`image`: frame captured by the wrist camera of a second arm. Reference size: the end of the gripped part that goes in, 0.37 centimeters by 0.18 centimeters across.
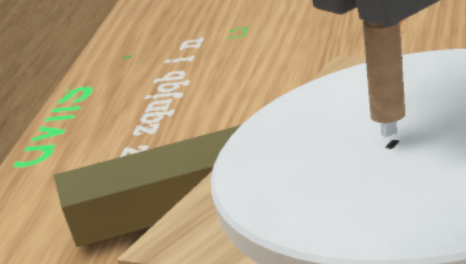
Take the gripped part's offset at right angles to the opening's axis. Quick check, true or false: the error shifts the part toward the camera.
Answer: False
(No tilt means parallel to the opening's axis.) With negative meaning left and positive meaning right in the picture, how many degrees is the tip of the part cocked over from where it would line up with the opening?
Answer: -5°
